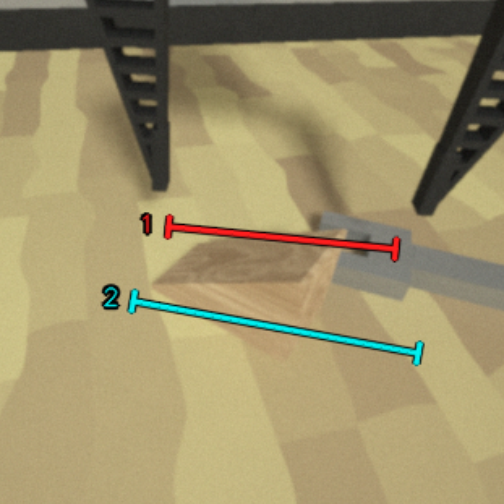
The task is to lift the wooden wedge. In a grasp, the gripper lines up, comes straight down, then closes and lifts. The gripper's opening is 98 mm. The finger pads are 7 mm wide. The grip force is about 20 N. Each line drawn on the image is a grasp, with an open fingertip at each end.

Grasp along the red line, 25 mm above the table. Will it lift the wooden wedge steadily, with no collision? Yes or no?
No
